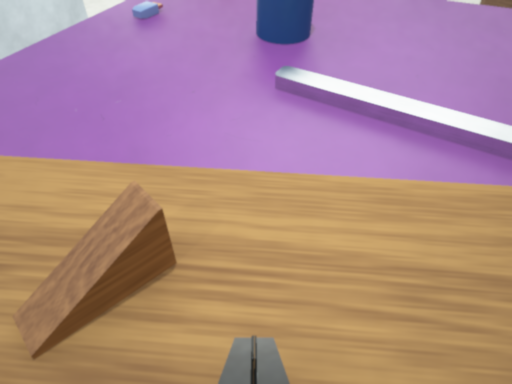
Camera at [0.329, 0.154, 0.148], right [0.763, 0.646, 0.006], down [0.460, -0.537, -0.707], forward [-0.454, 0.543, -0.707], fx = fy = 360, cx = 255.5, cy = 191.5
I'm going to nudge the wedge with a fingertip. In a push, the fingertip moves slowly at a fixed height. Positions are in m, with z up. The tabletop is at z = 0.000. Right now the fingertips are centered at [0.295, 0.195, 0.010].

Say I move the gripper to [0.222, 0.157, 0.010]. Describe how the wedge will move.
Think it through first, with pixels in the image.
The push goes from [254, 352] to [58, 307].
In the image, it goes mostly left.
The center of mass is at [112, 260]. Projected to the push's height, it's at [114, 264].
The push's line passes below the center of mass.
Pushing left, below the center of mass, turns it clockwise.
Answer: It slides, and turns clockwise by about 15° (seen from above).
